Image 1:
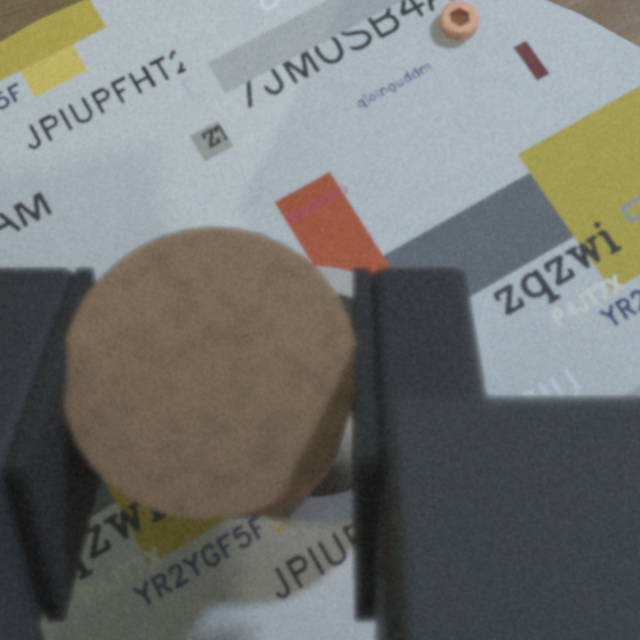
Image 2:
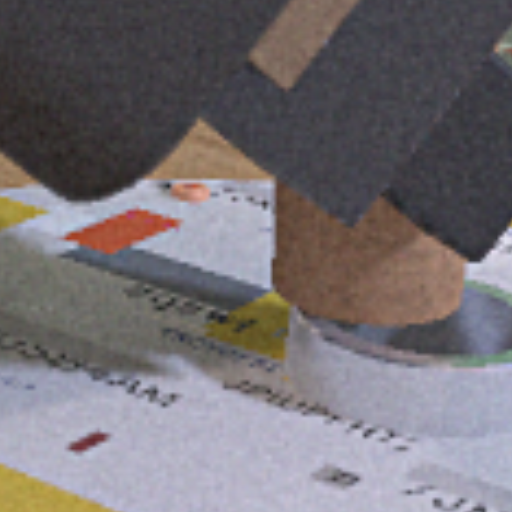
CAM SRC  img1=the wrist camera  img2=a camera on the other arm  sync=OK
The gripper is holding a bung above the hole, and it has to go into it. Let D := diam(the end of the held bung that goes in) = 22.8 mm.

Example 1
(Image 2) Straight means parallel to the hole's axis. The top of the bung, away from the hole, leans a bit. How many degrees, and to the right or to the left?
2° to the left
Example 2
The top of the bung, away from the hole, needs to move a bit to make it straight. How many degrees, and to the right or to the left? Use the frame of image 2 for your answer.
2° to the right
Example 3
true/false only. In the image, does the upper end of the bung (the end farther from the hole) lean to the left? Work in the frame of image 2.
true
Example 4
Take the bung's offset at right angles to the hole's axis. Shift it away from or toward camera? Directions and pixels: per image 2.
Toward
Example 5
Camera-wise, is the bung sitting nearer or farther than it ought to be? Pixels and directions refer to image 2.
farther
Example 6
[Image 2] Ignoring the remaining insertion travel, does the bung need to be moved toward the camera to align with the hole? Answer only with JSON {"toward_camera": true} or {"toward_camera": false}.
{"toward_camera": true}
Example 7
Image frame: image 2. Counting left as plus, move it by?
-6.8 mm
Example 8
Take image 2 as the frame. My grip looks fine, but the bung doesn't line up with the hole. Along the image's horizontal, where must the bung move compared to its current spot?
To the right of it.
